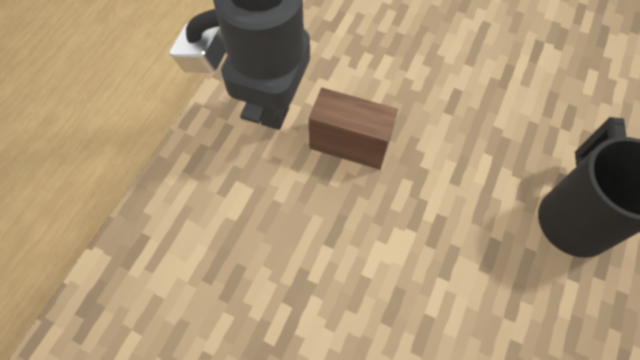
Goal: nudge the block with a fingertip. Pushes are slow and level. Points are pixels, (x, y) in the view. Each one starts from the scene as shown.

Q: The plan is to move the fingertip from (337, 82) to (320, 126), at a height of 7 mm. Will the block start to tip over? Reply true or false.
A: false

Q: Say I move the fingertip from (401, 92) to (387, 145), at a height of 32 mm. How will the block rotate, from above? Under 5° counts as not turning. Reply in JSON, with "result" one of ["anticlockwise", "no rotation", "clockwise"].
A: {"result": "clockwise"}

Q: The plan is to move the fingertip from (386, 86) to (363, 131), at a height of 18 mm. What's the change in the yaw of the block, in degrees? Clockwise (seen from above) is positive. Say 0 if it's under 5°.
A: 13

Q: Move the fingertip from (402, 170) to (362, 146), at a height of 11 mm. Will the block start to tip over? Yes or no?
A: No

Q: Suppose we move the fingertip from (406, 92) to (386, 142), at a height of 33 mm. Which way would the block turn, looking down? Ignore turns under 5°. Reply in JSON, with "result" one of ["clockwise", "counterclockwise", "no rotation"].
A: {"result": "clockwise"}

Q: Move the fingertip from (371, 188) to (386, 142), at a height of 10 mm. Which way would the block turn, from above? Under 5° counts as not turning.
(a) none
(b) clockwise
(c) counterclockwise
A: c

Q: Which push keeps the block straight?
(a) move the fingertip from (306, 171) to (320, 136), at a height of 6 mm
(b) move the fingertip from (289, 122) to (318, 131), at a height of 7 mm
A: (b)
